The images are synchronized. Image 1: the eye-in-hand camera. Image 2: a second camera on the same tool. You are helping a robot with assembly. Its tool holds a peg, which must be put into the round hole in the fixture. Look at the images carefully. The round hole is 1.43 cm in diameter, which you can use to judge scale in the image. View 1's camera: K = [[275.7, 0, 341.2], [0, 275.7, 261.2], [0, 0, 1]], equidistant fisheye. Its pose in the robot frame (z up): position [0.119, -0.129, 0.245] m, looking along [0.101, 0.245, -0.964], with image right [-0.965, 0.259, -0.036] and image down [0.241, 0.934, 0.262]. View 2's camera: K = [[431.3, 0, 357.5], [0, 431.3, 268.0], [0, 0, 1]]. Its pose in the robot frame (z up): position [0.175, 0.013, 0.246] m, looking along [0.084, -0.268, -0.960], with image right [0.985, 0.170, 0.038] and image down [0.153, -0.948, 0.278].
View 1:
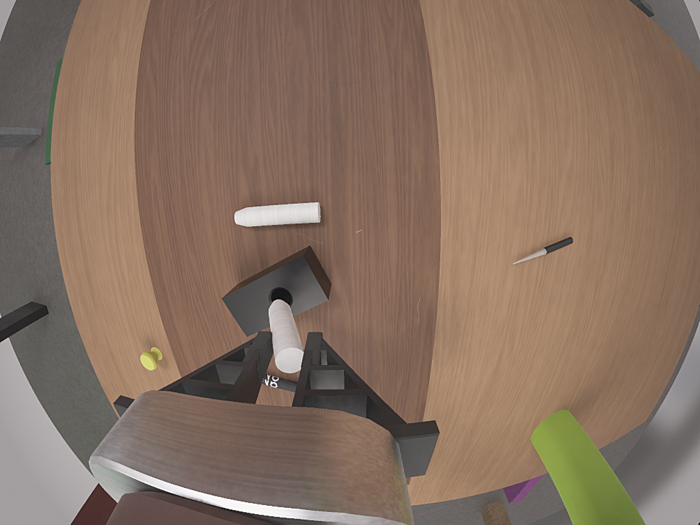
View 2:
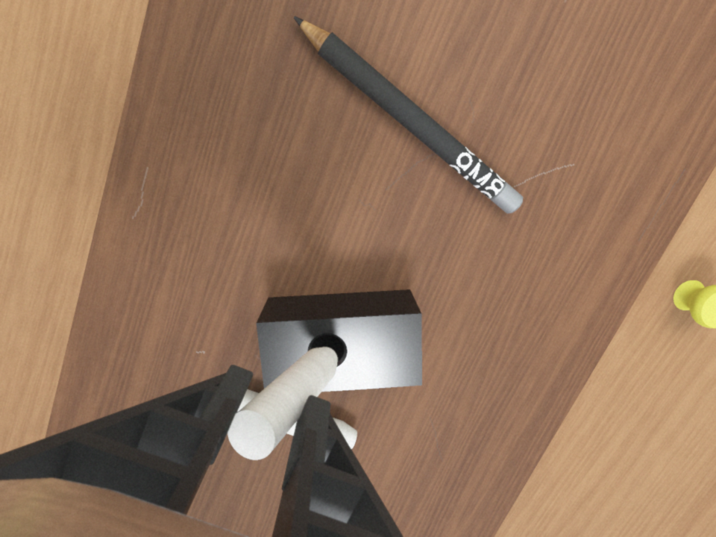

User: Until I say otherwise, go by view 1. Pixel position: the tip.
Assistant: (278, 306)
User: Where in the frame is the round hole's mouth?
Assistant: (280, 299)
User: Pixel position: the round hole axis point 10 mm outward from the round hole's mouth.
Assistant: (276, 305)
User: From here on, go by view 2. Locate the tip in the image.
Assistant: (326, 358)
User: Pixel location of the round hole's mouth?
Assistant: (327, 351)
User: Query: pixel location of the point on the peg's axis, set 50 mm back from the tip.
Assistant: (270, 415)
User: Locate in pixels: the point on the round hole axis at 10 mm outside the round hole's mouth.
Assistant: (326, 363)
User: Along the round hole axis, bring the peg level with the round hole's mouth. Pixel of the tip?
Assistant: (327, 348)
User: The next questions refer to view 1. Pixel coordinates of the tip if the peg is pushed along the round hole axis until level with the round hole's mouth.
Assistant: (281, 300)
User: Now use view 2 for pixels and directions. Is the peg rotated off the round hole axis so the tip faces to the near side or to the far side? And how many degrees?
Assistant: far side, 7°
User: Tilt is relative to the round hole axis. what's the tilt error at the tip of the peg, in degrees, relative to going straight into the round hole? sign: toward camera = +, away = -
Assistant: -7°
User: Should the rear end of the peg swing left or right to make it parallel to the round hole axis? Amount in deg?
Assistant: right, 18°
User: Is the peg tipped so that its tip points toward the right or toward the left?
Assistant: Its tip points toward the right.
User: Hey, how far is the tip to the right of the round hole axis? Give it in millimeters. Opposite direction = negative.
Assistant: -0.3
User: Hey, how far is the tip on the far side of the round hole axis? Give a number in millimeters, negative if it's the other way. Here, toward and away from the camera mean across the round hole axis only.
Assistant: -1.5
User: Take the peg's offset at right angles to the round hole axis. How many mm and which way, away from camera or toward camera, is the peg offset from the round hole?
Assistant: 1.5 mm toward the camera.
